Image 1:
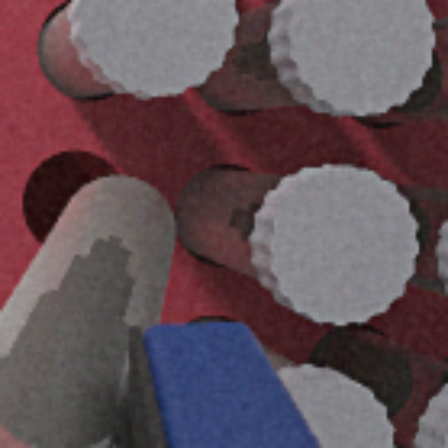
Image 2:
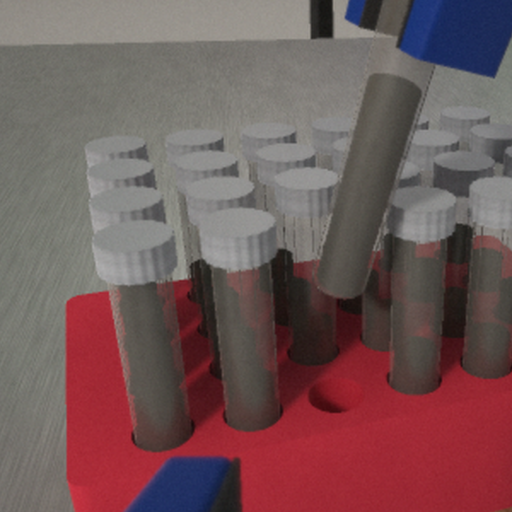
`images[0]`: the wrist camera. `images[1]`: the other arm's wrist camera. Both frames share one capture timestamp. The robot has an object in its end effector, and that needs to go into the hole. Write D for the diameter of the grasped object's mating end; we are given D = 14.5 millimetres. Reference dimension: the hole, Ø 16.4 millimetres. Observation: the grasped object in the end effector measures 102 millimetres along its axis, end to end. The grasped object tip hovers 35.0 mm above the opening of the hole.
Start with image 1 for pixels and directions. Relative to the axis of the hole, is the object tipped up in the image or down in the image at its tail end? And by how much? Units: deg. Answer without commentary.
Down, 8.8°

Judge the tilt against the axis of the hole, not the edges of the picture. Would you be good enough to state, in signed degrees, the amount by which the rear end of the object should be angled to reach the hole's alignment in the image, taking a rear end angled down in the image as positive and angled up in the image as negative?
-8.8°

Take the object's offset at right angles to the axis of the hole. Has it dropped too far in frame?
Yes

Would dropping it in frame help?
No

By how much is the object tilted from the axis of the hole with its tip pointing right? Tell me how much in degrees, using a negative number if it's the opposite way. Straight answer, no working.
+13.9

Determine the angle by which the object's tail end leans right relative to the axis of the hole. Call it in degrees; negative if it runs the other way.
-13.9

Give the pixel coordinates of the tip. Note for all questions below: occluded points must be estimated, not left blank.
(119, 230)

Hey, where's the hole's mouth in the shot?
(75, 203)

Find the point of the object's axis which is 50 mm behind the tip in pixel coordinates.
(67, 360)

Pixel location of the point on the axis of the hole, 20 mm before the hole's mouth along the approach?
(92, 211)

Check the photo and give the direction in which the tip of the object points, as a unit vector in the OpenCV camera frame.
[0.17, -0.07, 0.98]

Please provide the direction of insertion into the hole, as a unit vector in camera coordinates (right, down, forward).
[-0.07, 0.08, 0.99]

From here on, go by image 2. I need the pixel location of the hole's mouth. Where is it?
(336, 394)

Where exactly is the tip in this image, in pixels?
(338, 283)

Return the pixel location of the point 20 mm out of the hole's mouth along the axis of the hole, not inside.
(335, 335)

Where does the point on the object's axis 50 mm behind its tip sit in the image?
(387, 111)

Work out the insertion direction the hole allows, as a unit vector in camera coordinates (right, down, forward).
[-0.01, 0.88, 0.47]

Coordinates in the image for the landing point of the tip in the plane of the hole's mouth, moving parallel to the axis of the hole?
(339, 391)

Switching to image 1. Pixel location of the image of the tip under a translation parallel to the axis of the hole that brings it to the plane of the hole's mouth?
(83, 213)
